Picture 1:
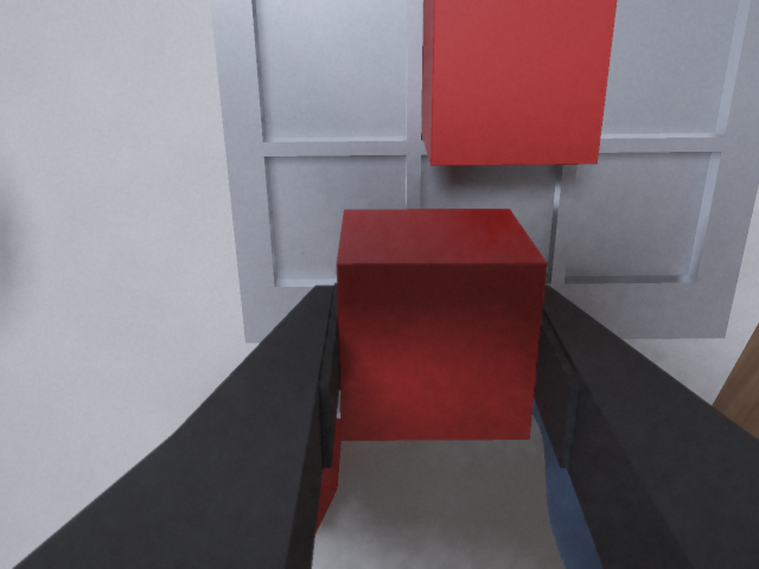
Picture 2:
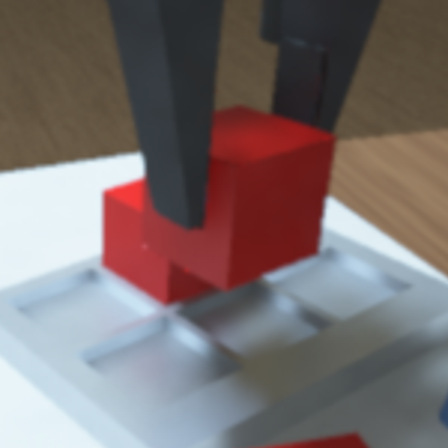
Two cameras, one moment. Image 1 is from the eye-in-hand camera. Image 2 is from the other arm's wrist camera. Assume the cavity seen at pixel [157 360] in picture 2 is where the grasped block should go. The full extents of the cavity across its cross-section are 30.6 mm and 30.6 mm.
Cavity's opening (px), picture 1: (337, 223)
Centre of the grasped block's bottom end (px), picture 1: (424, 285)
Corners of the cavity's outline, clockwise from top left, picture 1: (264, 156), (406, 154), (406, 285), (274, 286)
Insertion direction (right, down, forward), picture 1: [0.00, -0.40, 0.92]
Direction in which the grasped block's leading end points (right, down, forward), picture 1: [-0.01, -0.38, 0.93]
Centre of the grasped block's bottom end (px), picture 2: (228, 250)
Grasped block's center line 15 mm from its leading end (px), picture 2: (233, 190)
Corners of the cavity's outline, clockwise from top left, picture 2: (73, 353), (164, 315), (244, 367), (149, 413)
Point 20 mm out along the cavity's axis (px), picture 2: (161, 291)
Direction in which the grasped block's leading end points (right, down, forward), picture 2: [0.01, 0.82, 0.58]
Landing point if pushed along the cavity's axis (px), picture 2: (219, 343)
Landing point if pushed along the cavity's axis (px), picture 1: (417, 237)
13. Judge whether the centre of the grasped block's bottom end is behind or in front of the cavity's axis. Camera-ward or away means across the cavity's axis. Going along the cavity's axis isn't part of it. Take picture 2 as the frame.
Behind
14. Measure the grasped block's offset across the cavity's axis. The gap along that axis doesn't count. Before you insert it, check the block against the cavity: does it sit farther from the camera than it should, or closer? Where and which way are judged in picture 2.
Farther
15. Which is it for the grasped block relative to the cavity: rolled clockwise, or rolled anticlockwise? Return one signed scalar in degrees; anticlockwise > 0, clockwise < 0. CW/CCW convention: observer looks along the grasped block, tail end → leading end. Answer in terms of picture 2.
-1
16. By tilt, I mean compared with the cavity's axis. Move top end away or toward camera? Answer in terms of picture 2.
toward
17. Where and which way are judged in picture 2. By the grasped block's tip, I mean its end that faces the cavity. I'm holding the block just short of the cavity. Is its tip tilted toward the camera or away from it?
Toward the camera.
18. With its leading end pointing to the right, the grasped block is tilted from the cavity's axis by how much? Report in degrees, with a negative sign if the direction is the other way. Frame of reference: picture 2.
1
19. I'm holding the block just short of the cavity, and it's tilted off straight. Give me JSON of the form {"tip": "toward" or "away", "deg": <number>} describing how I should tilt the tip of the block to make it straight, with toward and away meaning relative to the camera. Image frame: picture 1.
{"tip": "toward", "deg": 2}
